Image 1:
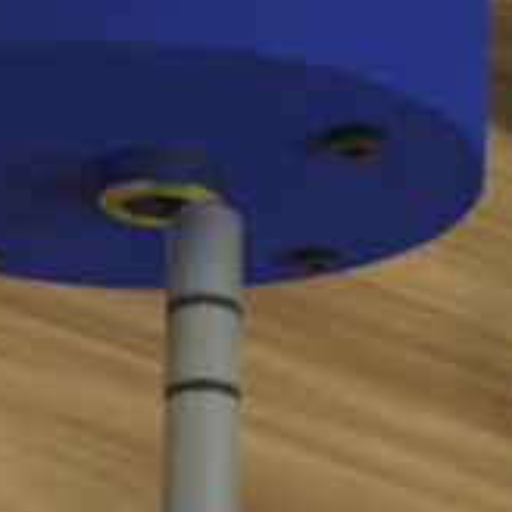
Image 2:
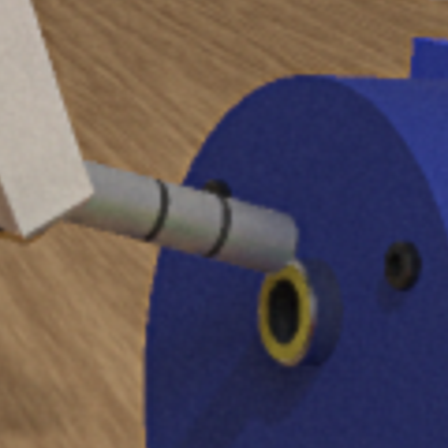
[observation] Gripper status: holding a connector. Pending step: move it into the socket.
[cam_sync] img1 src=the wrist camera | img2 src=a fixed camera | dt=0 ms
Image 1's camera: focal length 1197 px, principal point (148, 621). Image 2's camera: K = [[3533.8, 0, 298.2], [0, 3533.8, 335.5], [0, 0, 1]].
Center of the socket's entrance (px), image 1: (159, 207)
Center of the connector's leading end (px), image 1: (205, 214)
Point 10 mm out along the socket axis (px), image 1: (156, 314)
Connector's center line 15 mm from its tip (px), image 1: (202, 377)
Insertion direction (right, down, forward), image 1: [0.03, -1.00, -0.01]
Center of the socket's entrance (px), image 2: (284, 311)
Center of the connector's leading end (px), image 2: (285, 245)
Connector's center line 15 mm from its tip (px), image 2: (163, 214)
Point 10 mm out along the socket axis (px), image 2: (200, 311)
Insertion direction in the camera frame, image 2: [0.86, 0.00, 0.52]
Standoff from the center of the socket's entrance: 3 mm
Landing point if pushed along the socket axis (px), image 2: (312, 246)
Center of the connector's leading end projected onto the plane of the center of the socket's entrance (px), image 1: (206, 177)
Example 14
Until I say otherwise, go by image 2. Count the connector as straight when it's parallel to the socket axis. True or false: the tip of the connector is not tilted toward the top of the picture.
True
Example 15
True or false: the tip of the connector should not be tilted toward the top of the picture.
False
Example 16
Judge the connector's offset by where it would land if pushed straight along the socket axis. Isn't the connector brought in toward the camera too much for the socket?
Yes
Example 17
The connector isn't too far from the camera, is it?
No, it isn't.
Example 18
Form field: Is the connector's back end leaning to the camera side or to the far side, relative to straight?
The back end leans 2.6° to the camera side.
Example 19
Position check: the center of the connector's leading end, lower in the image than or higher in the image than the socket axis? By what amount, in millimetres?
7 mm higher
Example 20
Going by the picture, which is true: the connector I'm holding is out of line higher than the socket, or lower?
higher
